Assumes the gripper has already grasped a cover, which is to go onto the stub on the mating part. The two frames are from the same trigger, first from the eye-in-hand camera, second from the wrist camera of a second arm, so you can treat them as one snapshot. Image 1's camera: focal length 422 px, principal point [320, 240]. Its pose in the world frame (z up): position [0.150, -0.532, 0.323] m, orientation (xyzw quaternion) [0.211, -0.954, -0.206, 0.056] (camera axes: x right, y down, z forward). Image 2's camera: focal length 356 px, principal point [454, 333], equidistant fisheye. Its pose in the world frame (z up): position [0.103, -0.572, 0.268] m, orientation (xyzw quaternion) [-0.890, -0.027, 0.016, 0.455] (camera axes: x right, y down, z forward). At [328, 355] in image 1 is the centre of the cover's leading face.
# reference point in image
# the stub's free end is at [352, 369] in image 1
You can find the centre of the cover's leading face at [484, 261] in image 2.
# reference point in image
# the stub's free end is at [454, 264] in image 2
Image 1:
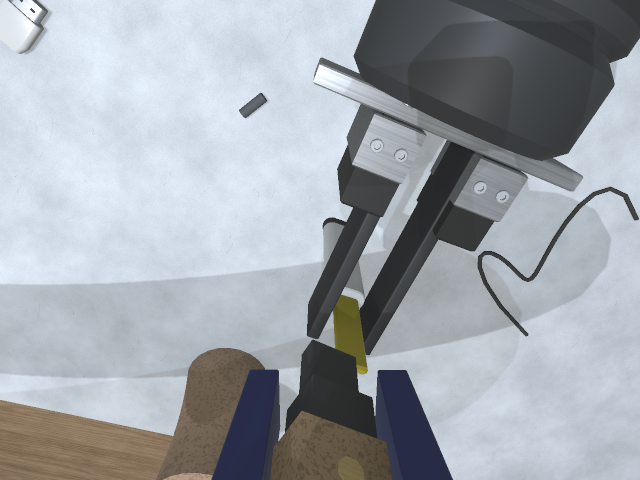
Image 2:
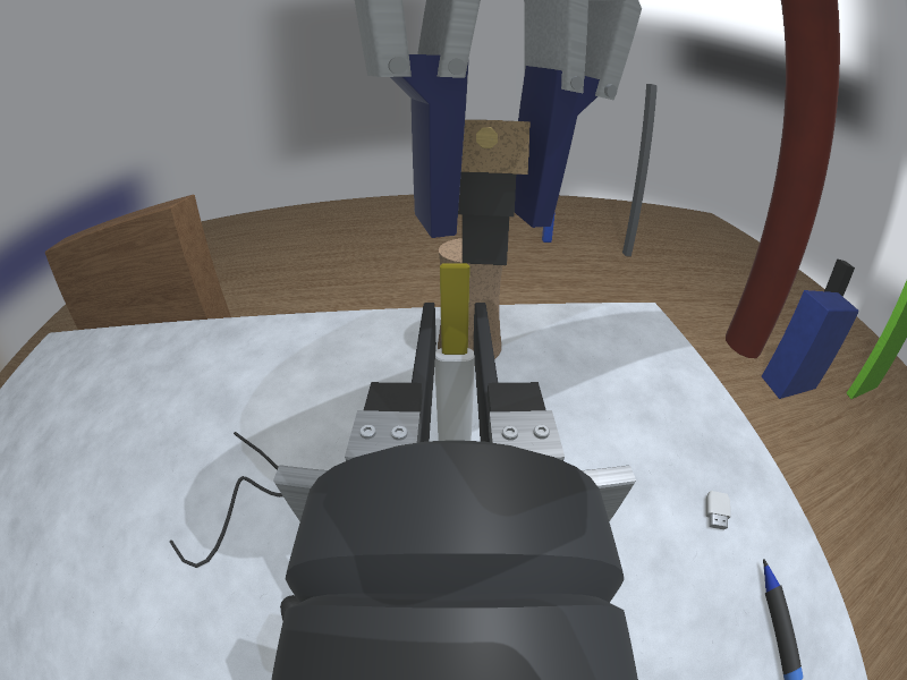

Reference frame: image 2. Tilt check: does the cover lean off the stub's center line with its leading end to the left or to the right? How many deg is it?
0°

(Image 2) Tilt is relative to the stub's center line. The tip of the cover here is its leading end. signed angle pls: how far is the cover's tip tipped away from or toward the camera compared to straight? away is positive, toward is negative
-2°

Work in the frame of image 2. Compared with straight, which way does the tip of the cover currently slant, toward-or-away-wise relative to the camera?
Toward the camera

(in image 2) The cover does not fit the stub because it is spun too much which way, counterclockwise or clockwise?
clockwise

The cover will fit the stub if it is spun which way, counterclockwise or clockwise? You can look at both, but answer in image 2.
counterclockwise

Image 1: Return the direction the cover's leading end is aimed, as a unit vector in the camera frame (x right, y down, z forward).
[0.01, -0.48, 0.88]

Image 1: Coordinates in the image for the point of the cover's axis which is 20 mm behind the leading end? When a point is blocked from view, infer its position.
[329, 406]

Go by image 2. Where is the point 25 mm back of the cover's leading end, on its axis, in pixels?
[486, 193]

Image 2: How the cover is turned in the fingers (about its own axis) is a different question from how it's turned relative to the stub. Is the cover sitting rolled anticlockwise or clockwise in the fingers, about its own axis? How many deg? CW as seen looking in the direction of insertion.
28° clockwise

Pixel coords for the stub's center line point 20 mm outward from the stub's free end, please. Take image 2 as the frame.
[454, 214]

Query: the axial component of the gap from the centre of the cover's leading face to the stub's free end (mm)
3.7

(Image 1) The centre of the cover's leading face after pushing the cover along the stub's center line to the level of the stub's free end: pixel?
[328, 348]

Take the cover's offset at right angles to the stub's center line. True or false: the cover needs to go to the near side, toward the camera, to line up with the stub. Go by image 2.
False

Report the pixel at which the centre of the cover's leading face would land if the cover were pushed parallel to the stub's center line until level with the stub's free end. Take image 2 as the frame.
[484, 270]

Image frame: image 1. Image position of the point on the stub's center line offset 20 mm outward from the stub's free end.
[356, 417]

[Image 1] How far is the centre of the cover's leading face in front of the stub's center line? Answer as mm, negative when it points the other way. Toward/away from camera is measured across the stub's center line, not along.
+9.8

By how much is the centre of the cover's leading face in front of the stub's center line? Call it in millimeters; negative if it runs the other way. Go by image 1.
+9.8

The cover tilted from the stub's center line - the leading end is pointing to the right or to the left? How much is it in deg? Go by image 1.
1° right

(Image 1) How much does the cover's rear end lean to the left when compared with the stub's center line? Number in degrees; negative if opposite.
+1
